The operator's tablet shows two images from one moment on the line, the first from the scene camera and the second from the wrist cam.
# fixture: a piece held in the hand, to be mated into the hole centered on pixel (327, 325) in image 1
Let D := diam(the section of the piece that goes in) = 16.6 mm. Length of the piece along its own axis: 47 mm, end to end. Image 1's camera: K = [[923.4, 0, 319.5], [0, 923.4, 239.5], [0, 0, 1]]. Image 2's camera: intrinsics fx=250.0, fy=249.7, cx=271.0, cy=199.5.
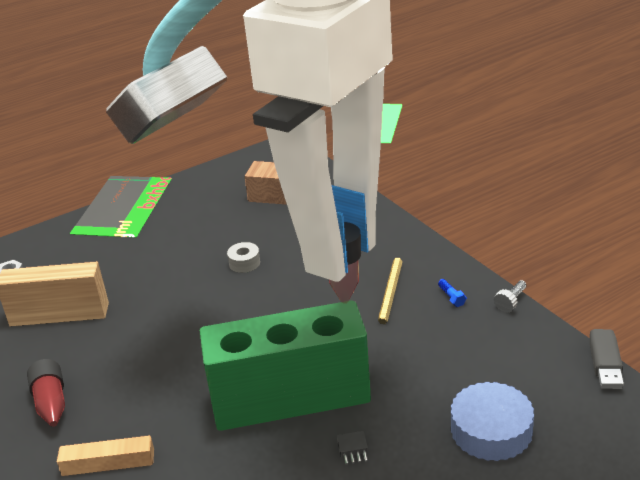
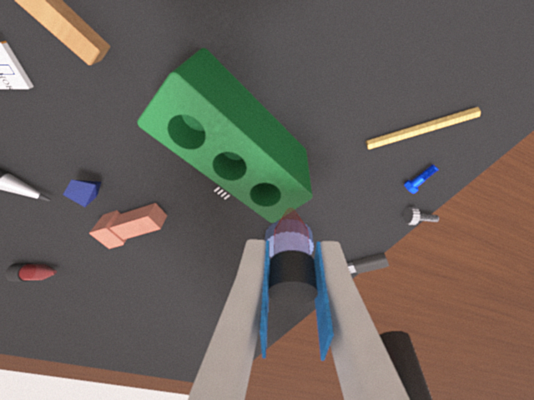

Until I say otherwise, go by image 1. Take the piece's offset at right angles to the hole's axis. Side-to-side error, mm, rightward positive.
10.6 mm
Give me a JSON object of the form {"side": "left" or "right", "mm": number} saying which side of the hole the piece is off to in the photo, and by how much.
{"side": "right", "mm": 10.6}
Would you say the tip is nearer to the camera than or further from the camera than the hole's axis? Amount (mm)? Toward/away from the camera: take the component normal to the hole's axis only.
further, 9.5 mm
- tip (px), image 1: (344, 301)
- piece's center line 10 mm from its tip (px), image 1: (344, 287)
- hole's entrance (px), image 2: (265, 195)
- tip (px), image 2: (290, 210)
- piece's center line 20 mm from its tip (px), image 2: (291, 240)
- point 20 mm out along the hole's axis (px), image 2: (263, 220)
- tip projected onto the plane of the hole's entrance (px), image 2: (290, 199)
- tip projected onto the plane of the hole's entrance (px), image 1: (345, 313)
